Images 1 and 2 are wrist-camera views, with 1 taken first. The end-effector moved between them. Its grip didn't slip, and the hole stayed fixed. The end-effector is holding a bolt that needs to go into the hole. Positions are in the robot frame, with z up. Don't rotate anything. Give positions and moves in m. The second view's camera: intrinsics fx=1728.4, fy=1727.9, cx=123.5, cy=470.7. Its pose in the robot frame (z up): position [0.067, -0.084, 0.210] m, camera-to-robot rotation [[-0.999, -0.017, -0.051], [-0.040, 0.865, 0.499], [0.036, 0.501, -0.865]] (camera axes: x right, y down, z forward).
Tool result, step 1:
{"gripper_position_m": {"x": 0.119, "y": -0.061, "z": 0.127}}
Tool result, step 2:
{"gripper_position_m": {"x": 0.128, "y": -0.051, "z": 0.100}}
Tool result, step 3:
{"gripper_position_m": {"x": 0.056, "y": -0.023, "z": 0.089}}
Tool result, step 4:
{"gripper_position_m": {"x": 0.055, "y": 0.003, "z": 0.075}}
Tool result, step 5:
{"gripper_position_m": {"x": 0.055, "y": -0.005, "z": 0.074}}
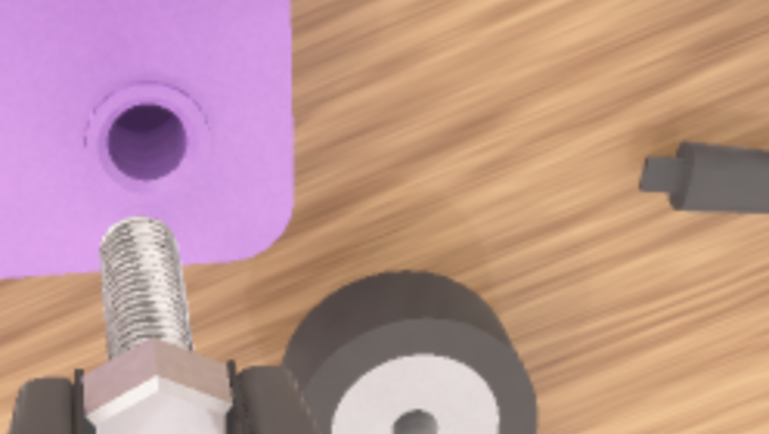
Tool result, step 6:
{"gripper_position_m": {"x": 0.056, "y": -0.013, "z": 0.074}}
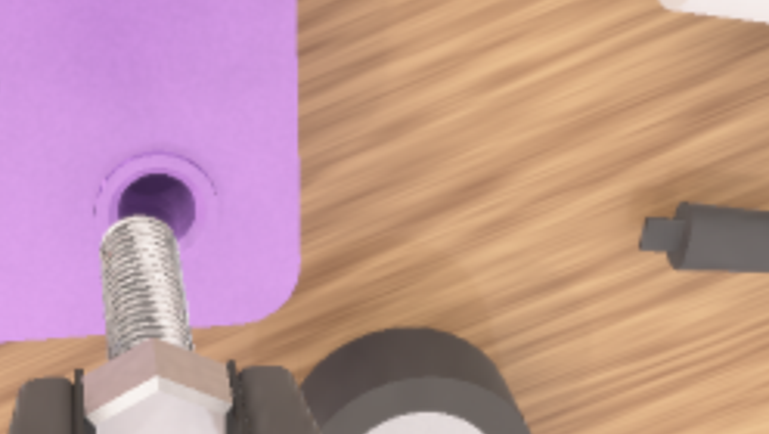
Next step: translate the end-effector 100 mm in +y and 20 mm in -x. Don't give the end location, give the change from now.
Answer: {"x": -0.020, "y": 0.100, "z": 0.000}
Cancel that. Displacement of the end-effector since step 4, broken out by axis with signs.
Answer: {"x": 0.001, "y": -0.016, "z": -0.001}
